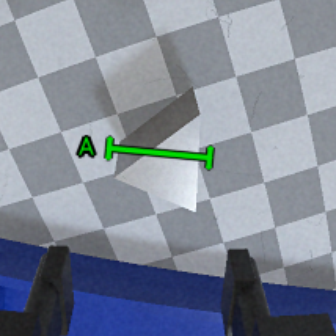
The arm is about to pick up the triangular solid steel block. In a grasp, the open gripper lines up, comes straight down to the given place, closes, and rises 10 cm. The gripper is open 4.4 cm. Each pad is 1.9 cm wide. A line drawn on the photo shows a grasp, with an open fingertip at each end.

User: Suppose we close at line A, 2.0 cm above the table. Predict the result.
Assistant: It's held firmly, and lifts cleanly.
